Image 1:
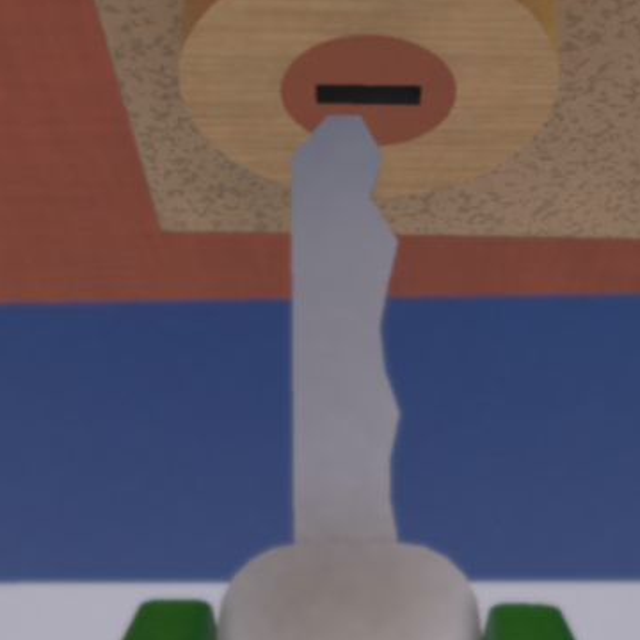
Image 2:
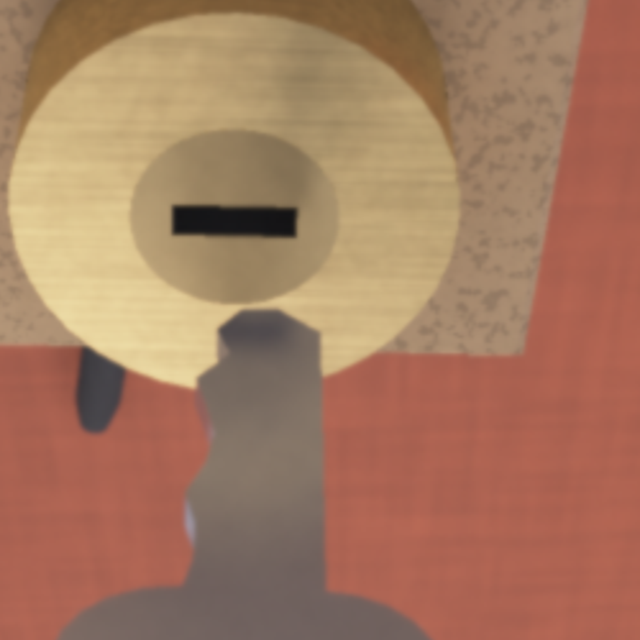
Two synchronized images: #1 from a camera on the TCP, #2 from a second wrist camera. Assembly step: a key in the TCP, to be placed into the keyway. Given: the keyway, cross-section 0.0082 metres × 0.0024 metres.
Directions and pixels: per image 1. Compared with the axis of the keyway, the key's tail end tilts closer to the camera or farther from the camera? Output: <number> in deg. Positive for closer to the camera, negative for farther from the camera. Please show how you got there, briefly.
If it were straight, the key would be seen about 55° from end-on
It's seen about 66° from end-on
Its tail end leans 66 - 55 = 11° farther from the camera, so its leading end points closer to the camera
Answer: -11
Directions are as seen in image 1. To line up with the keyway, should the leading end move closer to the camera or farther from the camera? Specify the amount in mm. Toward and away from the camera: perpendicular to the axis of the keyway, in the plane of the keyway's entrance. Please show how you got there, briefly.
Image 1: leading end at (344, 121), keyway at (368, 94)
Image 2: leading end at (260, 322), keyway at (234, 220)
Let g be the gap along the axis, d the offset away from image 1's camera, and s the offset to the right in image 1
s ≈ -1.8 mm
In image 1 it looks 1.9 mm out along the axis: 0.81 g + 0.59 d + 0.01 s = 1.9
In image 2 it looks 6.4 mm out along the axis: 0.58 g - 0.81 d = 6.4
Solving: g = 5.3 mm, d = -4.1 mm
Answer: farther, 4.1 mm
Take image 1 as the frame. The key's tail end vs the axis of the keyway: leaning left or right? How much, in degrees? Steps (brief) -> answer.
Leading end at (344, 121)
30 mm back along its center line: (348, 526)
If it were straight, that would be at (338, 509)
The difference has a component of 9.9 px right
At about 14.32 px/mm, that's 9.9 / 14.32 = 0.7 mm
Its tail end leans asin(0.7 / 30) = 1° that way, so its leading end points left
Answer: right, 1 degree
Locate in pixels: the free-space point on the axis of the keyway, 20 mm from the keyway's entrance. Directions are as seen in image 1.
(366, 328)
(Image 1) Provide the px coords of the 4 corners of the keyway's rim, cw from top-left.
(315, 83), (421, 85), (420, 105), (316, 103)
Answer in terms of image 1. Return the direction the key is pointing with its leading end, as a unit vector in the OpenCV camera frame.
[-0.01, -1.00, 0.06]
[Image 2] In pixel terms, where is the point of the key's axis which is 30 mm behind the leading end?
(249, 596)
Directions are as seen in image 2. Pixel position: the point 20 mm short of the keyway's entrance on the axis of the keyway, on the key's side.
(230, 428)
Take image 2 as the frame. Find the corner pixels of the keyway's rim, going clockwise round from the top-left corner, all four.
(171, 203), (298, 206), (296, 237), (171, 234)
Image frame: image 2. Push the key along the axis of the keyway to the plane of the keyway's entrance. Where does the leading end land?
(260, 272)
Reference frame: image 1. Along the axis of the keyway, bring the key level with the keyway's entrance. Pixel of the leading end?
(345, 59)
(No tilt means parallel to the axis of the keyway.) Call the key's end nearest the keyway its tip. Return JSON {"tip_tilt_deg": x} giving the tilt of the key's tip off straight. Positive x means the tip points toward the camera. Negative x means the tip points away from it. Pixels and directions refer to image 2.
{"tip_tilt_deg": -11}
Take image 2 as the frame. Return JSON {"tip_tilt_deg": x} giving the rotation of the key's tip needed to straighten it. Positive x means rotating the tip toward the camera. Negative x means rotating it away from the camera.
{"tip_tilt_deg": 11}
